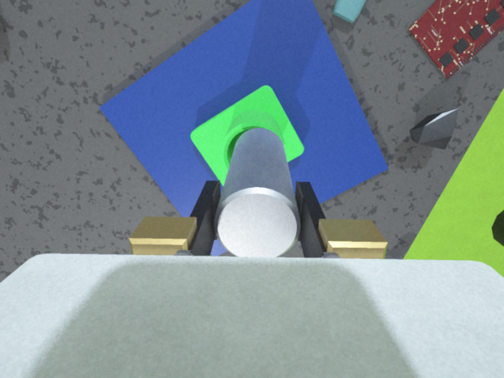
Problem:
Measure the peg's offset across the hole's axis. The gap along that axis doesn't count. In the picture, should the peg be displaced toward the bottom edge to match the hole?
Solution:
Yes
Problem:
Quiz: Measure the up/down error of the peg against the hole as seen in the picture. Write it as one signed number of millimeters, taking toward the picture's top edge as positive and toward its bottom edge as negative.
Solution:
+5.0 mm
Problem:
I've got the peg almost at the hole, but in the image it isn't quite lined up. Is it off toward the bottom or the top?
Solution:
top
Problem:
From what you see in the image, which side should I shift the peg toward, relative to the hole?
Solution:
The left
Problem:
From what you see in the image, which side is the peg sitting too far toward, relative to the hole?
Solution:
The right
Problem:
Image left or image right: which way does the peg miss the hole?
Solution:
Image right
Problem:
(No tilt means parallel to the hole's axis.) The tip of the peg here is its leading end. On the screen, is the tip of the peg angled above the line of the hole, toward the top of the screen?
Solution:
Yes
